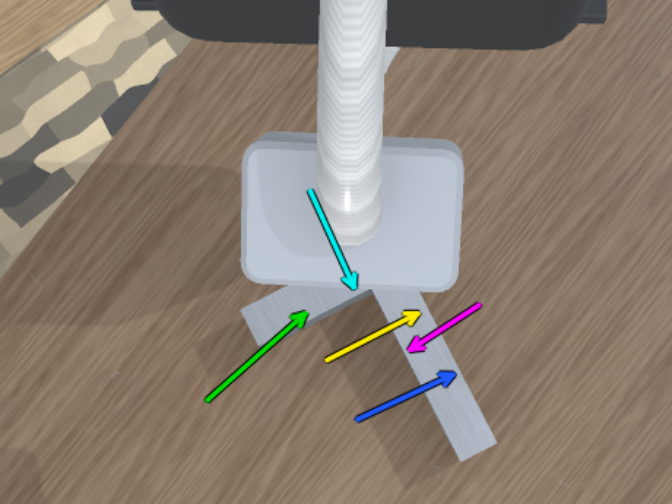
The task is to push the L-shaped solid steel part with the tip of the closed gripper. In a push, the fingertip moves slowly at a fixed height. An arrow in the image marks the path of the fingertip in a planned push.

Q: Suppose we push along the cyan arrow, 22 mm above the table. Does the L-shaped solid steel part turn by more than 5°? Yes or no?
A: No
